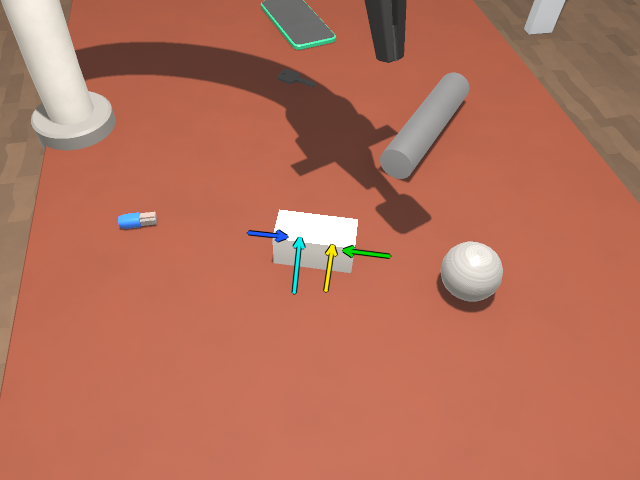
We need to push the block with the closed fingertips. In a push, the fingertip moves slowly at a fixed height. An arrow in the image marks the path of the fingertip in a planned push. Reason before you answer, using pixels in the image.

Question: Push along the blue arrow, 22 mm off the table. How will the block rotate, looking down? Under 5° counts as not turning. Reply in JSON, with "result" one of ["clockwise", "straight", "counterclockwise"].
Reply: Center of mass: (315, 241)
Path: (249, 232) to (285, 236)
The line of the push goes through the center of mass.
That leaves almost no lever to turn it.
Answer: {"result": "straight"}
